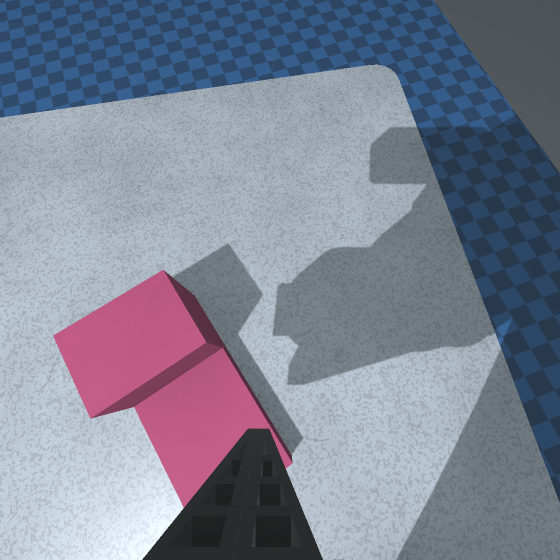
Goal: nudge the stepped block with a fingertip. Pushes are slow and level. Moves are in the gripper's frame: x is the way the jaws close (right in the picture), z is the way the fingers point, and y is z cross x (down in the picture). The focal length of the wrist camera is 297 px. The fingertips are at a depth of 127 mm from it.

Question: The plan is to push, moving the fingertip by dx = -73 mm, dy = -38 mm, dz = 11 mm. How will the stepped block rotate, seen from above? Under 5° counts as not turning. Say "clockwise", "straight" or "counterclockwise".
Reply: straight
